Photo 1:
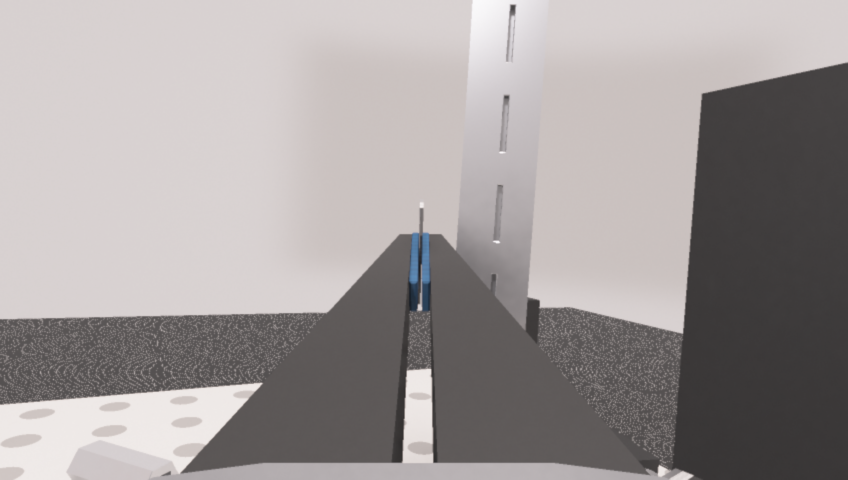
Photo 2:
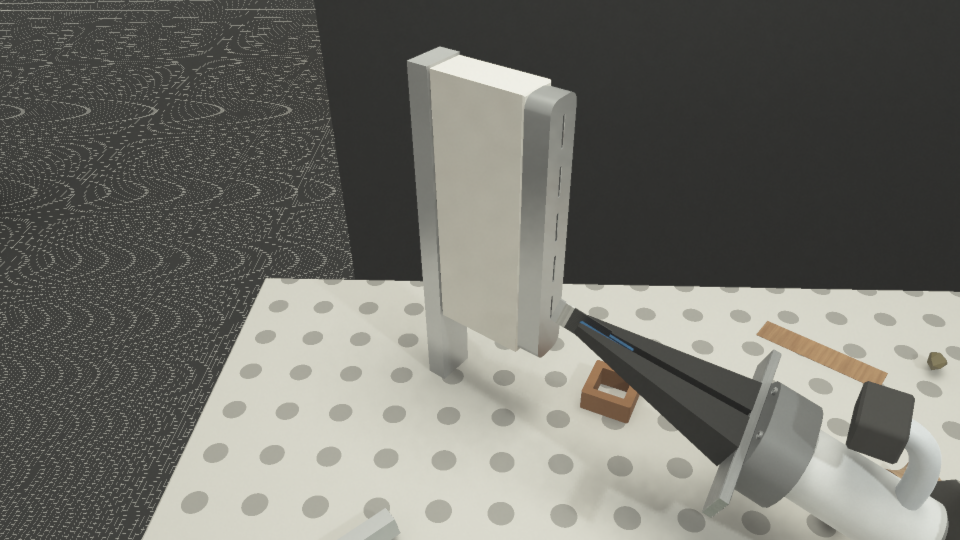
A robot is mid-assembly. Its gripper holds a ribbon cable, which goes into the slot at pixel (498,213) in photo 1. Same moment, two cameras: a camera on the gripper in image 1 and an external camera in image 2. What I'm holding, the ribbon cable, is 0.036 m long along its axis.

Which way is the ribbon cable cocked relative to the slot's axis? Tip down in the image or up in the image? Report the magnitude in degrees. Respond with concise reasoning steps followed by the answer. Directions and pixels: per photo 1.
Tip at (420, 227)
30 mm back along its center line: (420, 262)
If it were straight, that would be at (405, 226)
The difference has a component of 36.1 px down in the image
At about 3.72 px/mm, that's 36.1 / 3.72 = 9.7 mm
Its tail end leans asin(9.7 / 30) = 19° that way, so its tip points up in the image
=> 19 deg up
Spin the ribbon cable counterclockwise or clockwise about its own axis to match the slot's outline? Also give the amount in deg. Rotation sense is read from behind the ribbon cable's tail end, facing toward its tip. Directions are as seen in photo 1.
1 deg clockwise
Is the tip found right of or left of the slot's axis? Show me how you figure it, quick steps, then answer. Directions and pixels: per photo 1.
Tip at (420, 227), slot at (498, 213)
Gap along the axis ≈ 17.5 mm
Pushed straight in, it lands at (427, 228)
Its miss has a component of 71.0 px left
Scale that way ≈ 2.8 px/mm
Offset = 71.0 / 2.8 = 25.4 mm
=> left
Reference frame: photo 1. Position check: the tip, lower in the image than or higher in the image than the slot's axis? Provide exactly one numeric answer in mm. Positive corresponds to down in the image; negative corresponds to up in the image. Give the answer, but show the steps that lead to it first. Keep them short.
Tip at (420, 227), slot at (498, 213)
Gap along the axis ≈ 17.5 mm
Pushed straight in, it lands at (427, 228)
Its miss has a component of 14.8 px down in the image
Scale that way ≈ 2.8 px/mm
Offset = 14.8 / 2.8 = 5.3 mm
=> 5.3
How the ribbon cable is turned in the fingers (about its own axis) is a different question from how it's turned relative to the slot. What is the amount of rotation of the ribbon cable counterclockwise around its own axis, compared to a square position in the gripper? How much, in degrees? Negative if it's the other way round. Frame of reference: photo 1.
-2
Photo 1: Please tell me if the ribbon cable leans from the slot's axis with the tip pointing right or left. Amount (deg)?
7 deg left
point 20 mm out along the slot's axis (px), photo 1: (499, 210)
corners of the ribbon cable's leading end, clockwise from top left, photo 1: (420, 198), (423, 199), (421, 255), (418, 255)
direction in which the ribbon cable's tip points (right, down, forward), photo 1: [0.00, -0.34, 0.94]
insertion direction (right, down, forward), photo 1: [0.13, -0.02, 0.99]
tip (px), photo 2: (555, 308)
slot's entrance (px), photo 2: (554, 269)
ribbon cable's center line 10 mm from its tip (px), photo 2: (569, 317)
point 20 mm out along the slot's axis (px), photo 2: (581, 281)
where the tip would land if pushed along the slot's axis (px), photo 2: (531, 297)
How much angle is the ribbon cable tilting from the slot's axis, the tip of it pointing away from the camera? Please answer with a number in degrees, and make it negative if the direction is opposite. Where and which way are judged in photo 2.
-19
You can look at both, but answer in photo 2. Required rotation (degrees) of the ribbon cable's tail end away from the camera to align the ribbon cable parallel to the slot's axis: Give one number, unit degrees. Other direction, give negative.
-19
